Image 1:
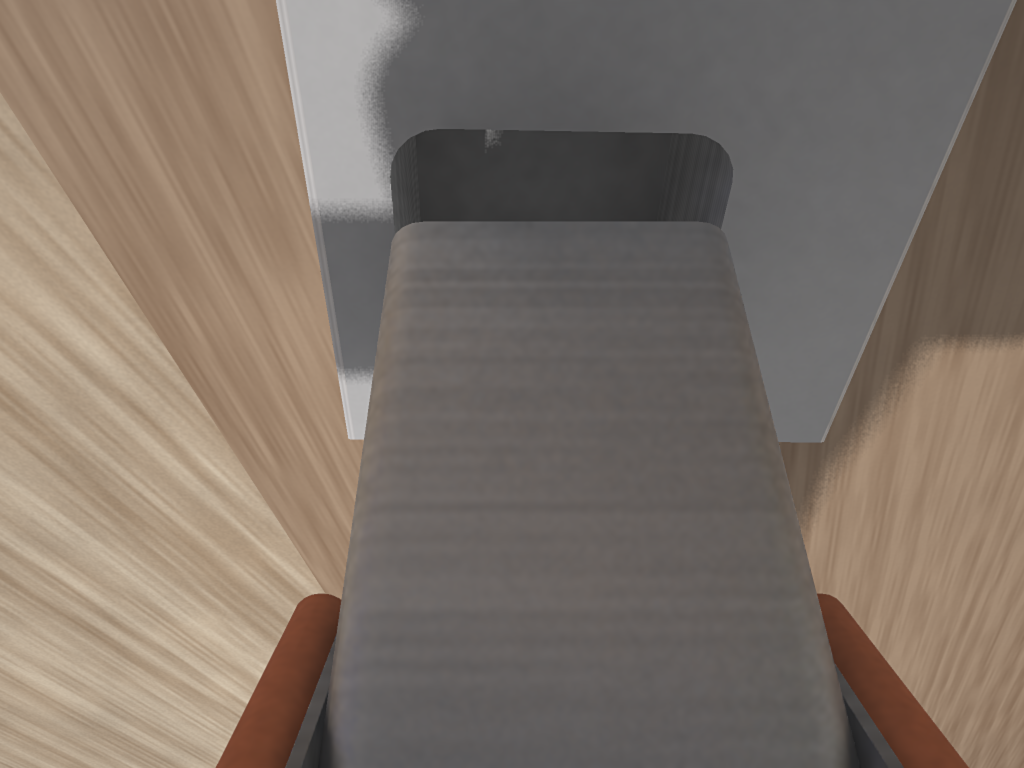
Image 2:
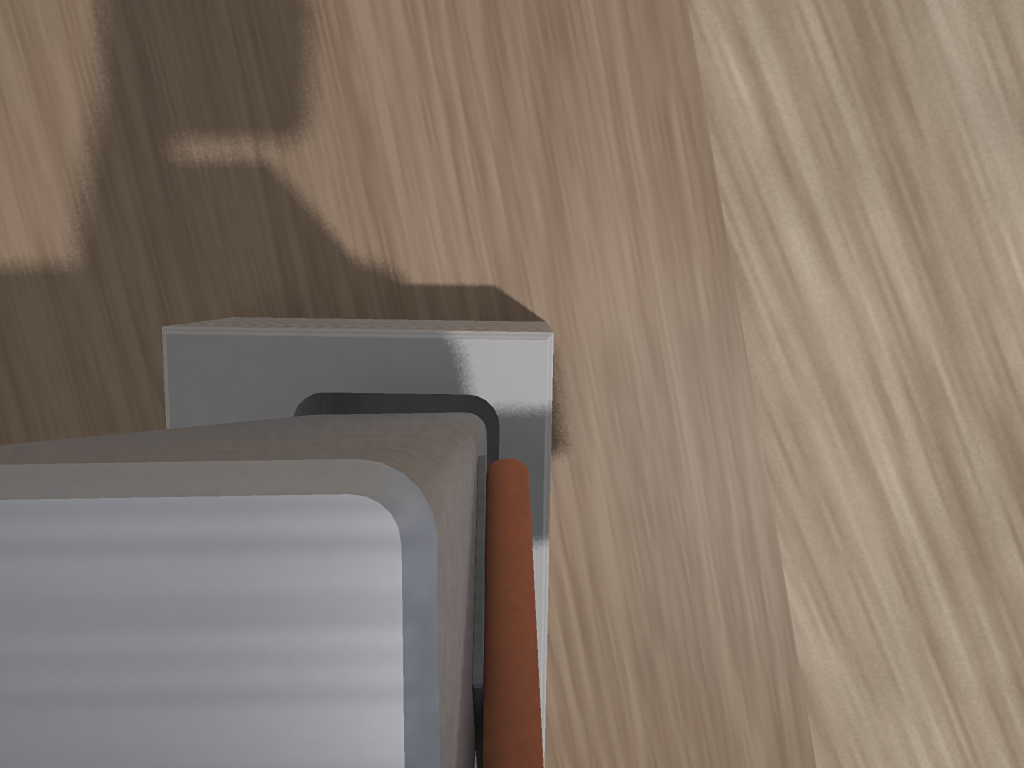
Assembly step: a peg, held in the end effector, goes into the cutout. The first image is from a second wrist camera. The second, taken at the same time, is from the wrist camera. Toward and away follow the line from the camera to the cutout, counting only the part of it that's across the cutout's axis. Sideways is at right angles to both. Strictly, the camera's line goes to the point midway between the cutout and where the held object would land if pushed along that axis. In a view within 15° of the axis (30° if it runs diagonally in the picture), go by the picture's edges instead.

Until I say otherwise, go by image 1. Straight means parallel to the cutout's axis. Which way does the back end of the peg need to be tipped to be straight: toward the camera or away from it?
The back end needs to be tipped toward the camera.
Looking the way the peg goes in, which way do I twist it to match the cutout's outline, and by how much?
Clockwise, 2°
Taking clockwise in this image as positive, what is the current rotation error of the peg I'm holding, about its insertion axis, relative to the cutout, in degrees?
-2°
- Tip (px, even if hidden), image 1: (553, 328)
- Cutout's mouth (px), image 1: (554, 278)
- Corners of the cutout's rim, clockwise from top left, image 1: (385, 127), (744, 134), (681, 391), (408, 389)
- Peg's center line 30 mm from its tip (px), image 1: (566, 628)
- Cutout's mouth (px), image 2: (396, 494)
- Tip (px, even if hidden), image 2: (392, 509)
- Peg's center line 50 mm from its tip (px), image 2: (310, 591)
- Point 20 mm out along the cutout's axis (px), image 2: (374, 534)
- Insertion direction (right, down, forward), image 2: [0.01, -0.13, 0.99]
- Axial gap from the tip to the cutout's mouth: 8.3 mm
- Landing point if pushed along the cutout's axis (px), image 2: (400, 494)
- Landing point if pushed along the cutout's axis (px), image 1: (549, 278)
